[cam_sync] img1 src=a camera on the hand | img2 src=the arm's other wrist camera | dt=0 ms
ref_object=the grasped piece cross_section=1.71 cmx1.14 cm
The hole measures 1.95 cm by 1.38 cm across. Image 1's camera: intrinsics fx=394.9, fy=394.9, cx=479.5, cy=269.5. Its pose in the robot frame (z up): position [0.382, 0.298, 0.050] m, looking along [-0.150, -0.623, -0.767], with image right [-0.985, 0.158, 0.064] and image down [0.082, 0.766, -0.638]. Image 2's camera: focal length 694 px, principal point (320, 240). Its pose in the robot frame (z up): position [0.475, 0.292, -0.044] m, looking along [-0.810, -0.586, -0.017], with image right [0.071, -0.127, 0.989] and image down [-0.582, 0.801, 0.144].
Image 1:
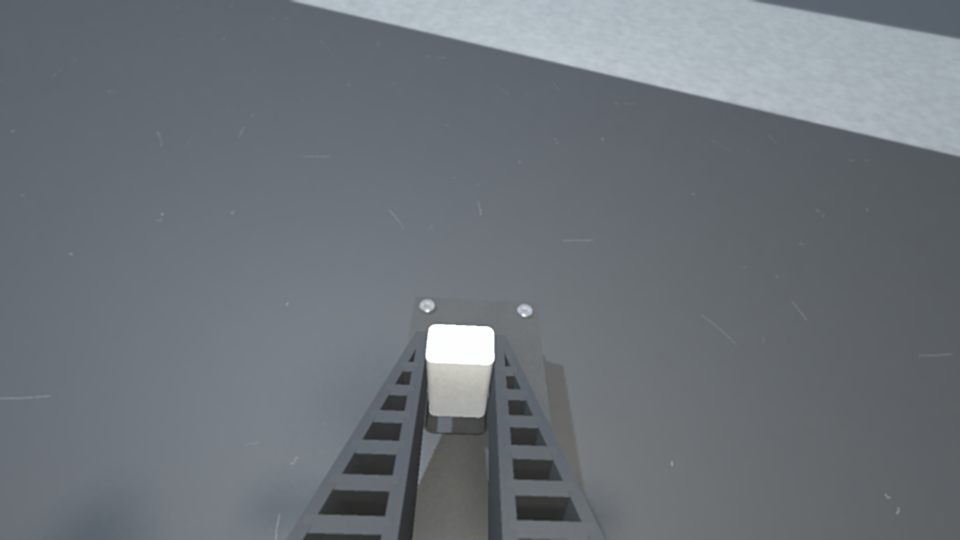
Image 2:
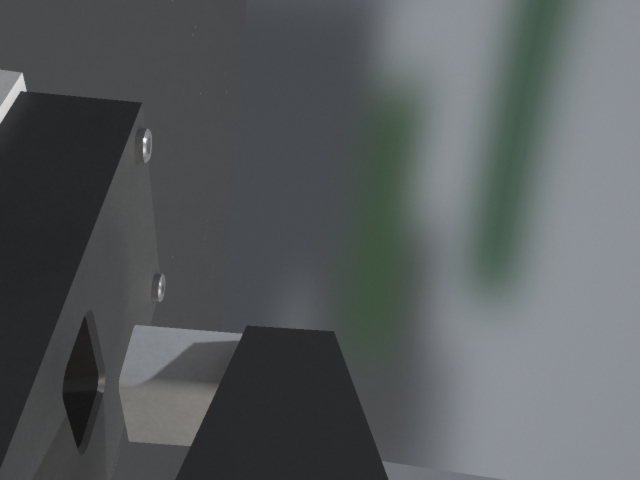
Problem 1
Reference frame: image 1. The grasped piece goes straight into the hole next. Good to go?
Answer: Yes. It's lined up and straight, so guide it straight in.
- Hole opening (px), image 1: (456, 410)
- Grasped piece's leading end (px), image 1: (457, 398)
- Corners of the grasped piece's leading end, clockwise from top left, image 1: (432, 381), (485, 383), (485, 417), (428, 415)
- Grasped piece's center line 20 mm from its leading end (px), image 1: (459, 365)
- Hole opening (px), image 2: (86, 383)
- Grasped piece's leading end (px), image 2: (132, 384)
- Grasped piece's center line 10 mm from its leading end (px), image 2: (198, 389)
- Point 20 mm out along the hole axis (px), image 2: (217, 393)
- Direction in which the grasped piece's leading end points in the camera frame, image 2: [-1.00, -0.09, -0.04]
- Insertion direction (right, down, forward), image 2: [-1.00, -0.09, -0.04]
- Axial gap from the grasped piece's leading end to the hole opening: 6.9 mm
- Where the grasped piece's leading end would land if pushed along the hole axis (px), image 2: (87, 380)
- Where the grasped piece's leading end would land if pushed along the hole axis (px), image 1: (457, 408)
